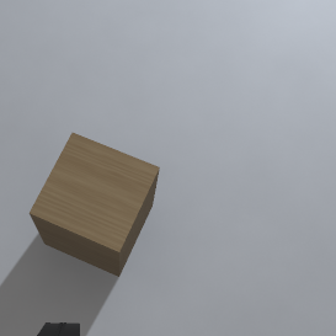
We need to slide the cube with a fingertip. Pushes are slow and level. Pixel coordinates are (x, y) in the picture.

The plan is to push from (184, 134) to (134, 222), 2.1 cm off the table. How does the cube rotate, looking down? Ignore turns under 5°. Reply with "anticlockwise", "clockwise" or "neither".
clockwise
